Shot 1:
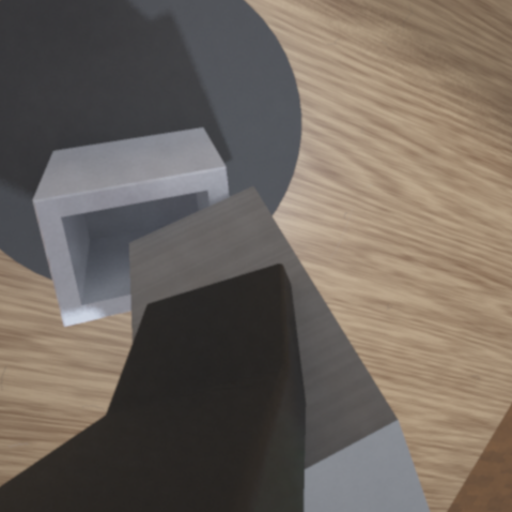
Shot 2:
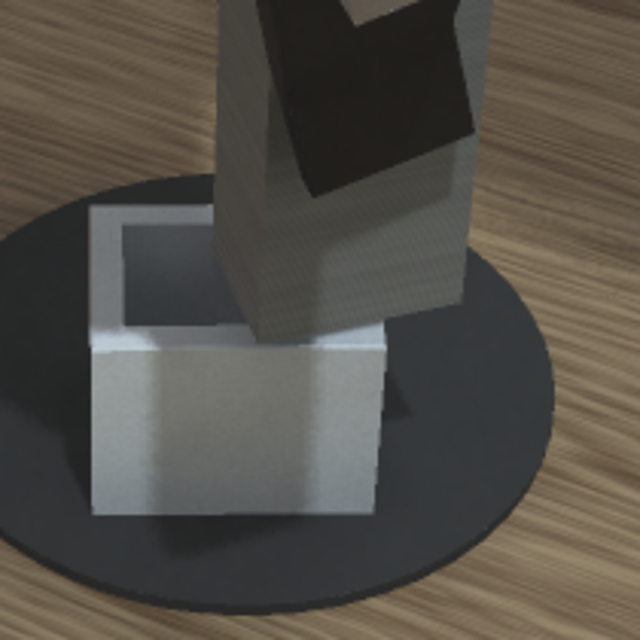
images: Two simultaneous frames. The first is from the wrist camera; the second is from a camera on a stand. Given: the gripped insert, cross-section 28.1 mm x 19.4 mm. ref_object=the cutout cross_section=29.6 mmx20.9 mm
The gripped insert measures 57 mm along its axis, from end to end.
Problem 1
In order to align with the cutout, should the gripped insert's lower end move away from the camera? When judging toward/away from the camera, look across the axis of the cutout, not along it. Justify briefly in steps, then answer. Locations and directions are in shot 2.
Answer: Shot 2: leading end at (335, 275), cutout at (233, 273)
Shot 1: leading end at (209, 249), cutout at (144, 247)
Let g be the gap along the axis, d the offset away from shot 2's camera, and s the offset to the right in shot 2
s ≈ 13.5 mm
In shot 2 it looks 0.1 mm out along the axis: 0.76 g + 0.65 d - 0.01 s = 0.1
In shot 1 it looks 2.3 mm out along the axis: 0.49 g - 0.87 d + 0.01 s = 2.3
Solving: g = 1.6 mm, d = -1.6 mm
Answer: Yes
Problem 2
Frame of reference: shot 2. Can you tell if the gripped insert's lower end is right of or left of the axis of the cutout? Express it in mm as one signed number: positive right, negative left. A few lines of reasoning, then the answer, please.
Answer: Leading end at (335, 275), cutout at (233, 273)
Gap along the axis ≈ 1.7 mm
Pushed straight in, it lands at (334, 285)
Its miss has a component of 101.6 px right
Scale that way ≈ 7.51 px/mm
Offset = 101.6 / 7.51 = 13.5 mm
Answer: 13.5
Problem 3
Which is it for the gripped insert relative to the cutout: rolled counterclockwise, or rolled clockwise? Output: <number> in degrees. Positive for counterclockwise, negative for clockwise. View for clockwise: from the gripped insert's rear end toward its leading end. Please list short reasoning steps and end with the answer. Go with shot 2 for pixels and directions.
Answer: Across its leading end, its midline runs from (234, 296) to (434, 255)
Matched to the cutout, that would run from (229, 276) to (441, 274)
So it's rolled about 16° counterclockwise
Answer: 16
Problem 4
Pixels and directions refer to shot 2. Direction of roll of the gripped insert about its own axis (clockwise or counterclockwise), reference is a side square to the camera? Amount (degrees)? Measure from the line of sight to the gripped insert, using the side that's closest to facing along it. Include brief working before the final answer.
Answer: Across its leading end, its midline runs from (234, 296) to (434, 255)
Square to the camera, that would run from (229, 268) to (441, 282)
So it's rolled about 22° counterclockwise
Answer: Counterclockwise, 22 degrees
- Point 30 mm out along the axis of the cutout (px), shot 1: (153, 346)
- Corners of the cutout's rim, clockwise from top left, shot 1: (60, 217), (207, 190), (218, 274), (81, 305)
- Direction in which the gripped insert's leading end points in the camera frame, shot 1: [-0.24, -0.31, 0.92]
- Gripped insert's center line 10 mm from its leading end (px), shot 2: (339, 219)
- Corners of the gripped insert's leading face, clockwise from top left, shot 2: (212, 249), (409, 209), (461, 302), (258, 345)
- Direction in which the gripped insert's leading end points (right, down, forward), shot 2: [0.01, 0.74, 0.68]
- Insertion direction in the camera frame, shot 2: [0.01, 0.76, 0.65]
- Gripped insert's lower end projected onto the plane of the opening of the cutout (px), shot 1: (208, 245)
